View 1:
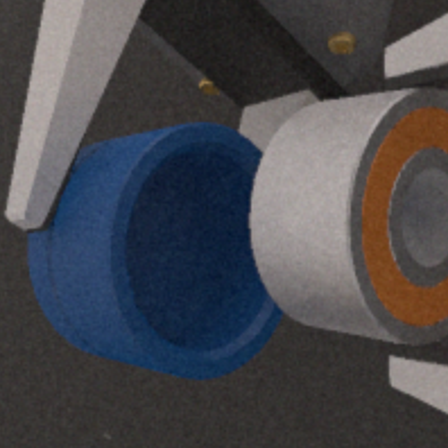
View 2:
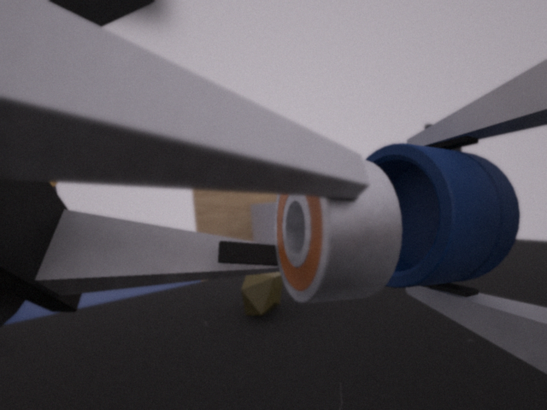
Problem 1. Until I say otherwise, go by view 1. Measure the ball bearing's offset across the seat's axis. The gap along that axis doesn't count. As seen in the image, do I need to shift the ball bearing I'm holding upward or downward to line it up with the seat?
downward
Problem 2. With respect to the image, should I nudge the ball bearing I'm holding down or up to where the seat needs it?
down
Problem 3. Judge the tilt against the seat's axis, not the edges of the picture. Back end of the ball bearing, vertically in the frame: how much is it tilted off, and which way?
3.0°, down
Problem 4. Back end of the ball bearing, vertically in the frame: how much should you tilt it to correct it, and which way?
3.0°, up
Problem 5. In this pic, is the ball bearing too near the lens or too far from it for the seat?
Too far
